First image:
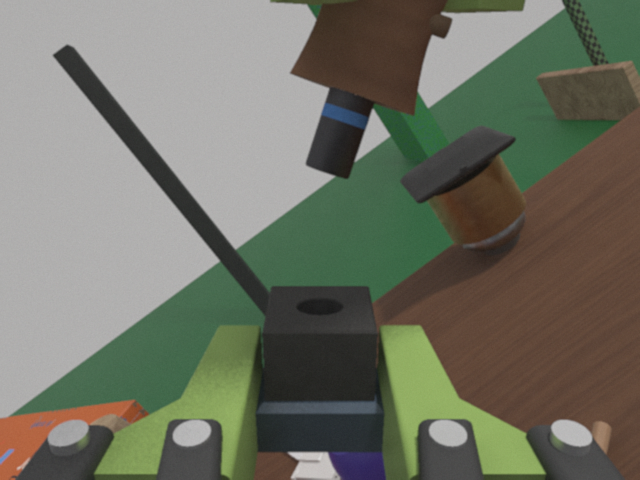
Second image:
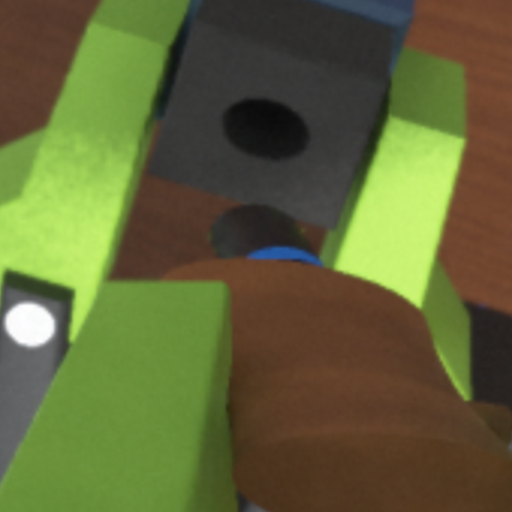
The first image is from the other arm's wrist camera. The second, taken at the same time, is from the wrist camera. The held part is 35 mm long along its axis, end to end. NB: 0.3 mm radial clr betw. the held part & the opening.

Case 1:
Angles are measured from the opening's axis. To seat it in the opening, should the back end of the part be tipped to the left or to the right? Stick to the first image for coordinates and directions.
left

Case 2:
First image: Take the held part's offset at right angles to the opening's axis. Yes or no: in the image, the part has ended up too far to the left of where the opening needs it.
No

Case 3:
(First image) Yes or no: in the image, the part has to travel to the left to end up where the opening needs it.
Yes

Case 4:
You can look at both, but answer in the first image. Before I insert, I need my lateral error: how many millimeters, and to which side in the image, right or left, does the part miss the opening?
1.1 mm, right

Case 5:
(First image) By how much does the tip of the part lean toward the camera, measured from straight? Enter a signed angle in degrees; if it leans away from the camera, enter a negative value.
10°

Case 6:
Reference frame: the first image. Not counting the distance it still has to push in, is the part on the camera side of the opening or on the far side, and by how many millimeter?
On the far side, 2.3 mm.
